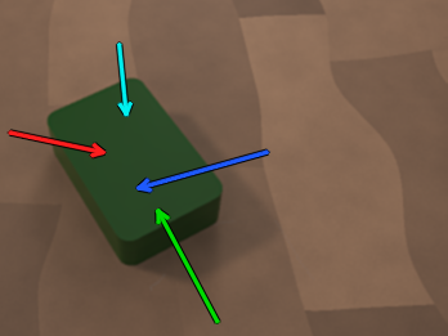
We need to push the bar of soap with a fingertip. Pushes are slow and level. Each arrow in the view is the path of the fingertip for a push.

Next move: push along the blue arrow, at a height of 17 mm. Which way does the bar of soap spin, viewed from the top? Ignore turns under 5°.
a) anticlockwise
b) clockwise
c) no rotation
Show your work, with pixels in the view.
The push goes from [266, 152] to [138, 188].
In the view, it goes mostly left.
The center of mass is at [131, 166]. Projected to the push's height, it's at [131, 160].
The push's line passes below the center of mass.
Pushing left, below the center of mass, turns it clockwise.
Answer: b
